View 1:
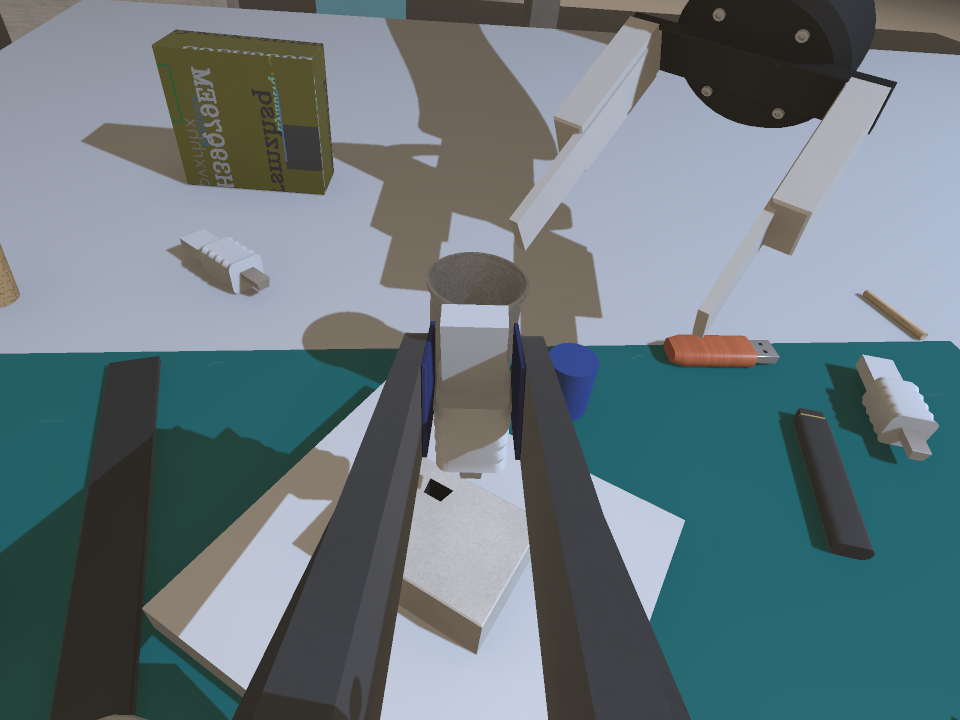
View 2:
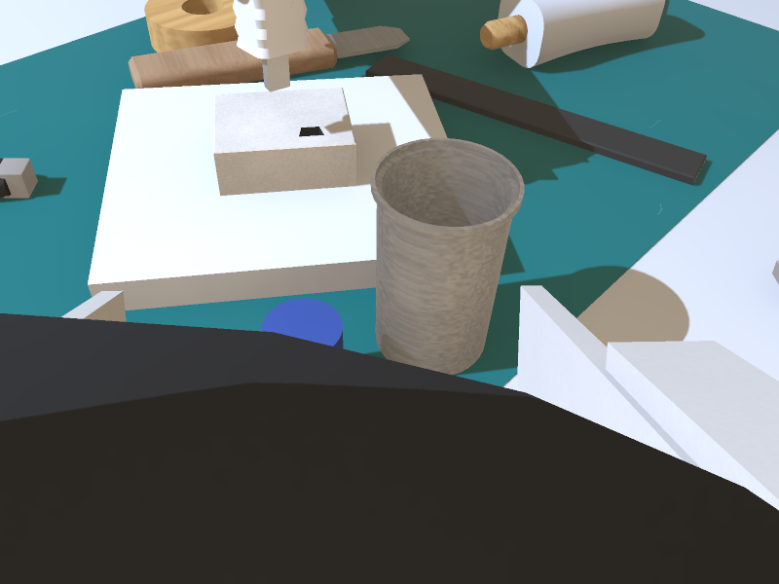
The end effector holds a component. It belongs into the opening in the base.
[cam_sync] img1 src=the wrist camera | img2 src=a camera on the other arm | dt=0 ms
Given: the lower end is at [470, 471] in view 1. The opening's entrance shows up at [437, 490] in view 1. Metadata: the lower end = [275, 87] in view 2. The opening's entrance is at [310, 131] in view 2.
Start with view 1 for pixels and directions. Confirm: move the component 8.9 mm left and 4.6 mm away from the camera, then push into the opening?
No. Swing the component's rear end 3° right and 6° away from the camera, pivoting on its lower end. Twist it 30° clockwise, as seen from its rear end. Then make that move, and slide it straight in.
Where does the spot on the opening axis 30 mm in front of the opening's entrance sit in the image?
[441, 421]
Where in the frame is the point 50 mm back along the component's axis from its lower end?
[474, 340]
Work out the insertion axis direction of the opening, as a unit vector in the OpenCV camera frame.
[-0.09, 0.74, 0.66]
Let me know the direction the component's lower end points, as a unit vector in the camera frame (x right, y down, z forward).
[-0.03, 0.68, 0.73]
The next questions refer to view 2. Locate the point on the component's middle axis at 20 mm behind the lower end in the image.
[270, 20]
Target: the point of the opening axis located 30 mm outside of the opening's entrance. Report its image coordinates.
[306, 43]
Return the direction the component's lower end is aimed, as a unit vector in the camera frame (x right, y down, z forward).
[-0.02, 0.78, 0.62]
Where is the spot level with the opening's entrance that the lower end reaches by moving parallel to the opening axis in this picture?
[279, 133]
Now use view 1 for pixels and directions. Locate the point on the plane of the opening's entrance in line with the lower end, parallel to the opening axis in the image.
[466, 506]
